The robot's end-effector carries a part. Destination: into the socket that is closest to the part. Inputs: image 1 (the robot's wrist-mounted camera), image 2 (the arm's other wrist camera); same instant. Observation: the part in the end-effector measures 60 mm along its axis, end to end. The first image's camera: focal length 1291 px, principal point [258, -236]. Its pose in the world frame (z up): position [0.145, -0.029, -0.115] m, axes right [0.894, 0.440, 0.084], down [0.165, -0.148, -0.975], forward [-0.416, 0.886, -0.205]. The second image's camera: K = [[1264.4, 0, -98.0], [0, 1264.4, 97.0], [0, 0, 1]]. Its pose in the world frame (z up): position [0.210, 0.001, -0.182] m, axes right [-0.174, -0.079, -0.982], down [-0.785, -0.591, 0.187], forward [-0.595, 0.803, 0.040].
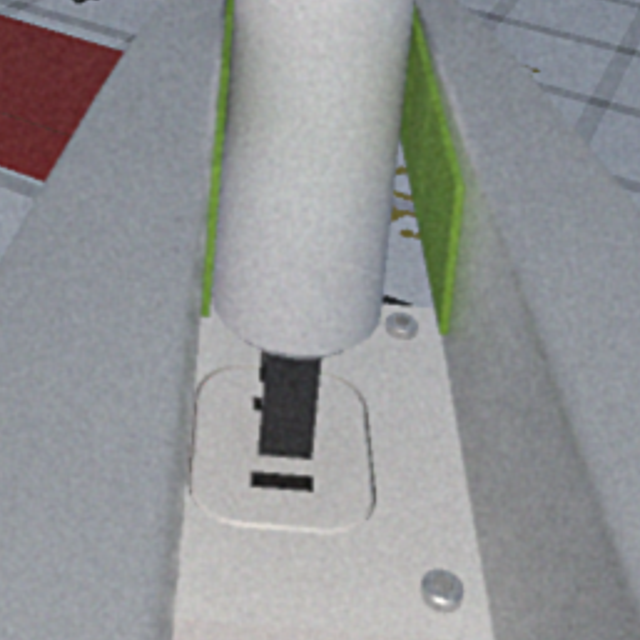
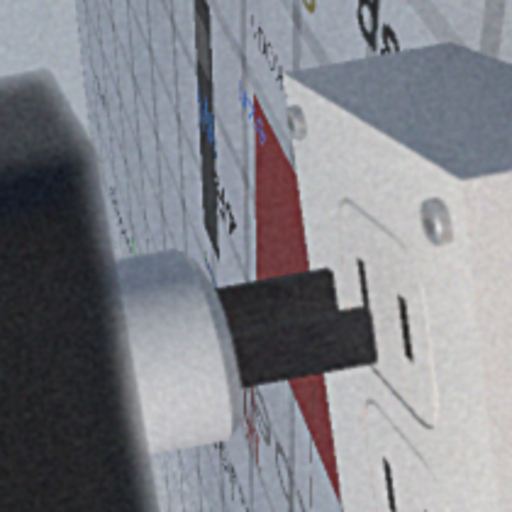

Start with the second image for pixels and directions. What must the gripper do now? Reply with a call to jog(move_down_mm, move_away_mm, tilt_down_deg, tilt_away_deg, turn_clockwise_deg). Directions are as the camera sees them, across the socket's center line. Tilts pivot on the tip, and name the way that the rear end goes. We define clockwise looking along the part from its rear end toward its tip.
jog(0.0, 0.0, 0, -1, 0)

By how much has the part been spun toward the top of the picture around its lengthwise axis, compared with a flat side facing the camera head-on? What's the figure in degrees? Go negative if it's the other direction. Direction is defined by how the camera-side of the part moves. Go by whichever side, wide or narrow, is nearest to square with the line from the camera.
-24
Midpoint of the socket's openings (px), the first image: [281, 442]
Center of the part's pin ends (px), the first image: [284, 417]
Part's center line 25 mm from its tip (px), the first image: [301, 228]
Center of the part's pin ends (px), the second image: [354, 312]
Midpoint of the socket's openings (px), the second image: [383, 307]
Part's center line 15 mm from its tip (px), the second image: [223, 337]
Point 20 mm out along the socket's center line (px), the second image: [209, 338]
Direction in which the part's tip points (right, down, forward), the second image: [0.98, -0.19, -0.05]
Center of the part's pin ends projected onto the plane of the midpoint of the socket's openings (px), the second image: [383, 307]
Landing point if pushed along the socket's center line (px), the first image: [281, 442]
